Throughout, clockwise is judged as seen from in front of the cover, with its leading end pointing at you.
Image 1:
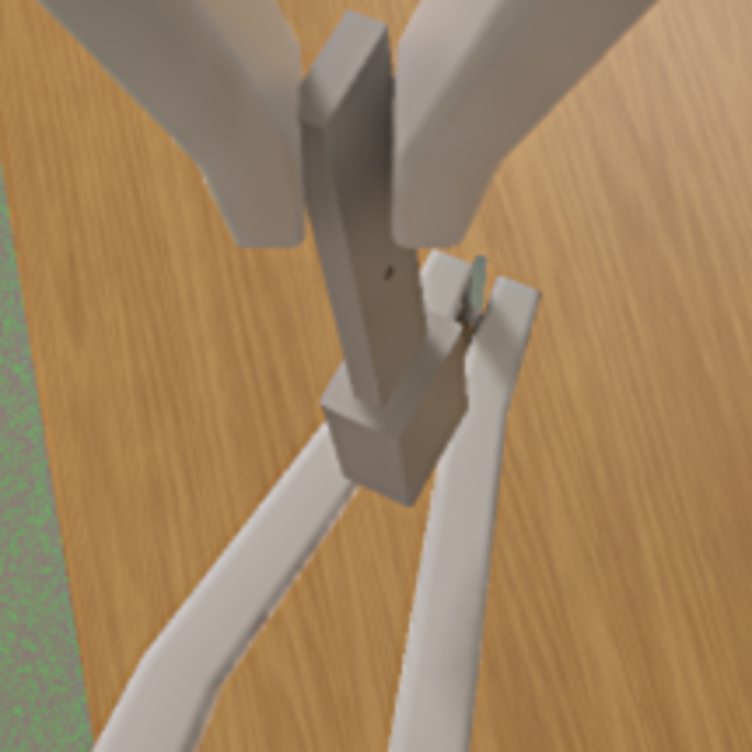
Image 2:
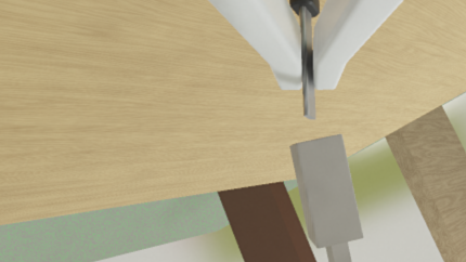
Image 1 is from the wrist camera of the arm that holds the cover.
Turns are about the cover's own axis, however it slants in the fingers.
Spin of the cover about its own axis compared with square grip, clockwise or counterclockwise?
Counterclockwise

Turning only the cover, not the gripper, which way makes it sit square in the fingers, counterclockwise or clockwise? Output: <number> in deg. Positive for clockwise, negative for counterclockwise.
29.0
